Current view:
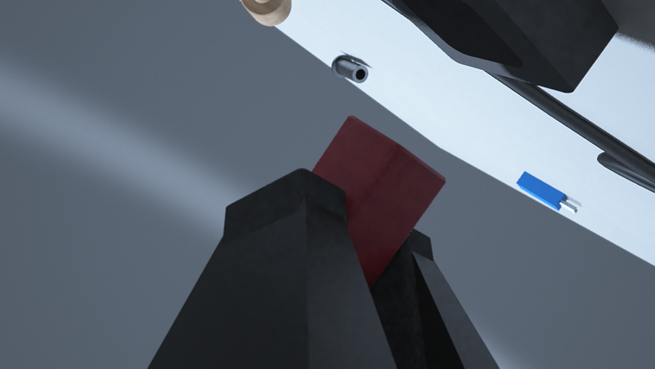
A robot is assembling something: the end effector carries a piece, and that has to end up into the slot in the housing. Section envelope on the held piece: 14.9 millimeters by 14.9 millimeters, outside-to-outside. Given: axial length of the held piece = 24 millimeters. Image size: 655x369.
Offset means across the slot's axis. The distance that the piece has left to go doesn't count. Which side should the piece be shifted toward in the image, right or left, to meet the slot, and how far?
Left, 2.8 mm

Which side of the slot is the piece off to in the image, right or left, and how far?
Right, 2.8 mm

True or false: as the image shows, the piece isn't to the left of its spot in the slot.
True

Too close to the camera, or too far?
Too close.

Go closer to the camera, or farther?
Farther.

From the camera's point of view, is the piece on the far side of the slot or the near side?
The near side
